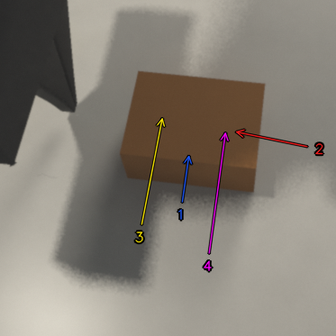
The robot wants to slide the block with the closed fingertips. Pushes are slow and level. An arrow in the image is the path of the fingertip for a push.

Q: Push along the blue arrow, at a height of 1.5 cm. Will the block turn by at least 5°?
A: No.
